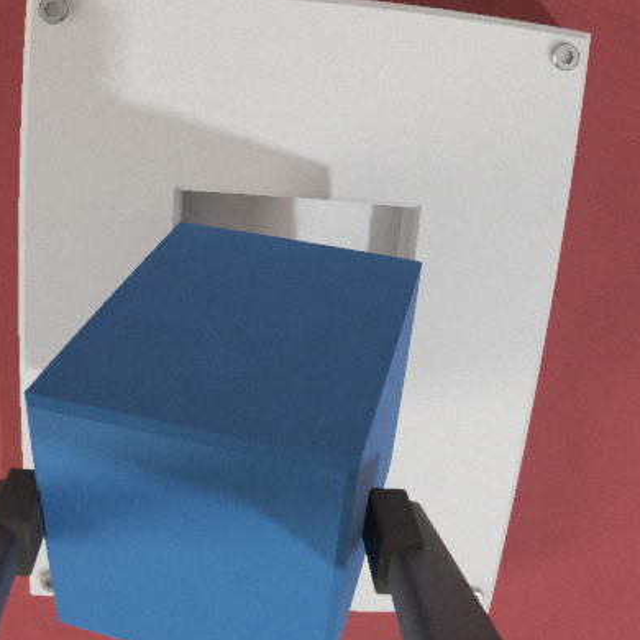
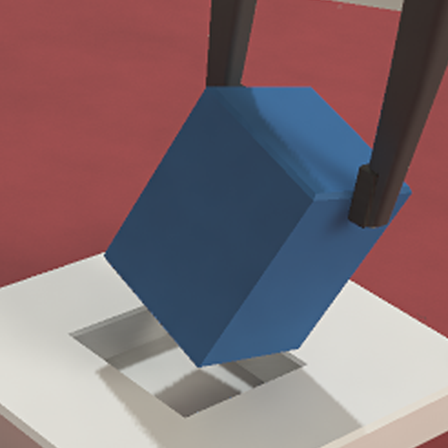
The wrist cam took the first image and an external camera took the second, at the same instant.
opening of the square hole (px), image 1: [288, 312]
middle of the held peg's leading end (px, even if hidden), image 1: [291, 344]
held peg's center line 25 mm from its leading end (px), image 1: [251, 422]
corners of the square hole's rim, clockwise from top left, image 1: [179, 190], [415, 208], [388, 424], [169, 412]
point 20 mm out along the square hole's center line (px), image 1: [295, 345]
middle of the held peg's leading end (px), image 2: [200, 305]
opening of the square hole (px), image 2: [187, 349]
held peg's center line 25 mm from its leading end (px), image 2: [247, 235]
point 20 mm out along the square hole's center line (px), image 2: [198, 285]
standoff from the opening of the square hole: 12.9 mm
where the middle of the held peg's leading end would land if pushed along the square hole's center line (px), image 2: [193, 346]
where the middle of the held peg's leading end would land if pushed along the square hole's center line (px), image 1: [287, 323]
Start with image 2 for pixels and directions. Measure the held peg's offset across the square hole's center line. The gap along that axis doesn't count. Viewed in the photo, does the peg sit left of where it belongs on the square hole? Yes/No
No
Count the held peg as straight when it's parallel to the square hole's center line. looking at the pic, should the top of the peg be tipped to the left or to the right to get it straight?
left
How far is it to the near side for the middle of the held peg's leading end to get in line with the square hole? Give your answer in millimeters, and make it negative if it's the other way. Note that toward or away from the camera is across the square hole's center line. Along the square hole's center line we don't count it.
1.6
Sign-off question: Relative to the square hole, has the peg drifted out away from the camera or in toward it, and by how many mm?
Out away from the camera, 1.6 mm
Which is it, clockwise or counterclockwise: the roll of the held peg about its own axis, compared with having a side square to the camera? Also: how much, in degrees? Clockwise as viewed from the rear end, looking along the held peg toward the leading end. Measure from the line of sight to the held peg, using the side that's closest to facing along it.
29° clockwise
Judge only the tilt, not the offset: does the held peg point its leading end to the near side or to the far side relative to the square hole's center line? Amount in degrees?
1° to the far side
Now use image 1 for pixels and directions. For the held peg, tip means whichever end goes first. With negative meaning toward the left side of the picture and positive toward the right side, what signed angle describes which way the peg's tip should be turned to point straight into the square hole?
-20°
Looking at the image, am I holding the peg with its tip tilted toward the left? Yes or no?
No
